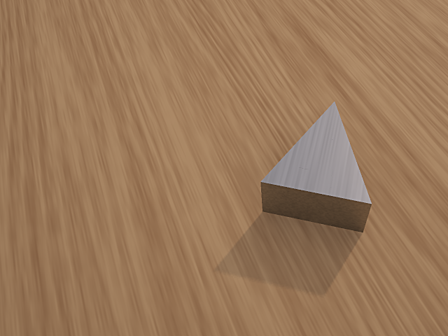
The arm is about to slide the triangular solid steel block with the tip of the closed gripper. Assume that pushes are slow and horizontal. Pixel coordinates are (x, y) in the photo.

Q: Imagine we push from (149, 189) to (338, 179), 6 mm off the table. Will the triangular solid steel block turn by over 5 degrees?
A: Yes
